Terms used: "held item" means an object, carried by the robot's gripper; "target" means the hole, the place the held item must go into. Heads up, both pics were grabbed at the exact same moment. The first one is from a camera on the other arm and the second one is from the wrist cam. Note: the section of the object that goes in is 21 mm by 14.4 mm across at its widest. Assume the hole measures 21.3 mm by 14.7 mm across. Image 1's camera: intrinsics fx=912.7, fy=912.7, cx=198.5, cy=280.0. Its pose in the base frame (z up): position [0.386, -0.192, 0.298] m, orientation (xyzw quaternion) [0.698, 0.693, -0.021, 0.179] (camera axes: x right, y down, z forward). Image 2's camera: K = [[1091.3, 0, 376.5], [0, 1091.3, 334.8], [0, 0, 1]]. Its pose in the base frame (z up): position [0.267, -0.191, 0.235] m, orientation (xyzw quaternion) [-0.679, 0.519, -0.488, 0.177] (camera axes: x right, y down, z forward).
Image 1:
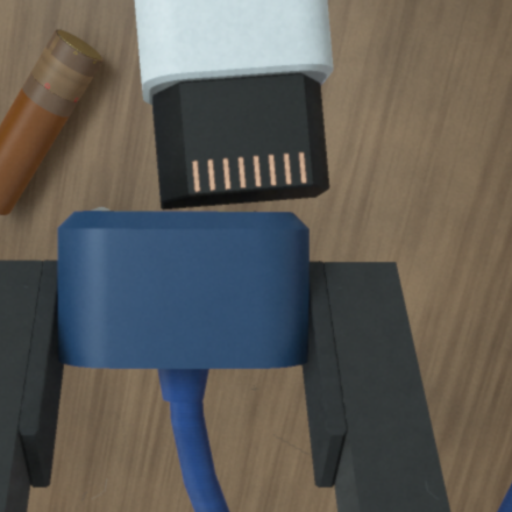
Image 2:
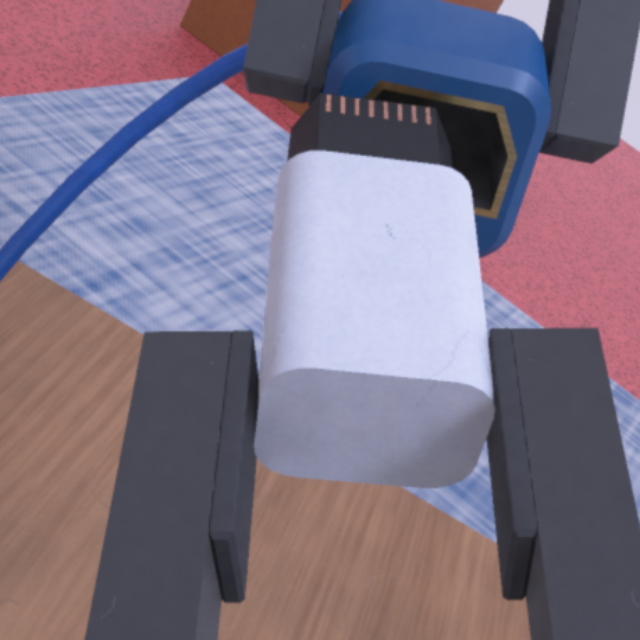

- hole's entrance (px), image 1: (183, 212)
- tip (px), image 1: (245, 197)
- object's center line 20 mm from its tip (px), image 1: (231, 39)
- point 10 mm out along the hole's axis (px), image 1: (184, 131)
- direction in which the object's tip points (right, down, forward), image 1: [0.09, 1.00, -0.02]
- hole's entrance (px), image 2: (427, 149)
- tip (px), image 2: (369, 145)
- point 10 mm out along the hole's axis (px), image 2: (425, 190)
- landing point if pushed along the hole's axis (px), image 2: (370, 138)
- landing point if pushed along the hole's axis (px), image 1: (244, 212)
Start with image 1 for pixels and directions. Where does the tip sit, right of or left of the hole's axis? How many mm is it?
right, 8 mm
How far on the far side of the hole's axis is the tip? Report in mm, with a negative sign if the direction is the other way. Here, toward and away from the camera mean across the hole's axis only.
0
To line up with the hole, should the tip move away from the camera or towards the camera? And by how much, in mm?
0 mm
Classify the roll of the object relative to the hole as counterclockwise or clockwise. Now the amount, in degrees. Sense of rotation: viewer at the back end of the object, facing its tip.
counterclockwise, 2°
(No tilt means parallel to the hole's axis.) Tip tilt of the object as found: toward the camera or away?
As found, the tip is tilted 5° toward the camera.
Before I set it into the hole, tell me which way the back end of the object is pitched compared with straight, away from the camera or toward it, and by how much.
Away from the camera by 5°
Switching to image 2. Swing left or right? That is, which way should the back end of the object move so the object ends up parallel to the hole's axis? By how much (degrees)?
left, 4°
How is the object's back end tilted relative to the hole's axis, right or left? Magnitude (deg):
right, 4°
